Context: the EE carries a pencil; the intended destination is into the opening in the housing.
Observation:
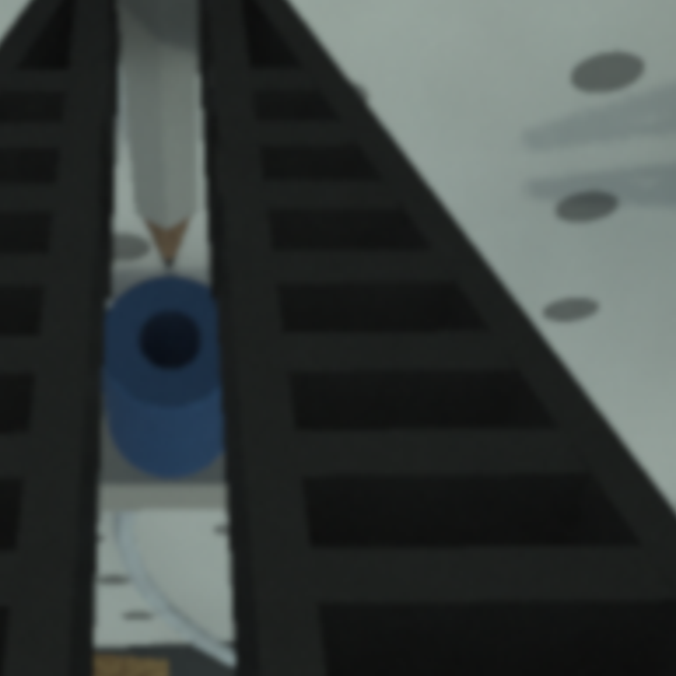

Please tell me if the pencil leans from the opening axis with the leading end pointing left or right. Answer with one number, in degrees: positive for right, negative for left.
1

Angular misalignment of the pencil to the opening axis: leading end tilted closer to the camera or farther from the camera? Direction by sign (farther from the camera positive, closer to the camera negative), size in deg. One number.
2

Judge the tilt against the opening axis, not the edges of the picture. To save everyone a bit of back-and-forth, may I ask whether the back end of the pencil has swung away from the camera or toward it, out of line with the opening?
Toward

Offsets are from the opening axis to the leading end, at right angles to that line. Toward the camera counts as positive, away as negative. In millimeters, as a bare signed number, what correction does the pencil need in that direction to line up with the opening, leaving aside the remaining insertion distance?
-2.2

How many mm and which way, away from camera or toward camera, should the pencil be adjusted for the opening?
2.2 mm away from the camera.

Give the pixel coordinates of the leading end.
(169, 265)

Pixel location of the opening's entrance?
(170, 339)

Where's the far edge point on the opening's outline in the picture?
(169, 309)

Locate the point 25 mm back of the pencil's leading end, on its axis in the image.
(165, 176)

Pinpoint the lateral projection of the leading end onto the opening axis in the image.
(169, 251)

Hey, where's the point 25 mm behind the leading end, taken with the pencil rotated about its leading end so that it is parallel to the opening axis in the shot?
(168, 171)
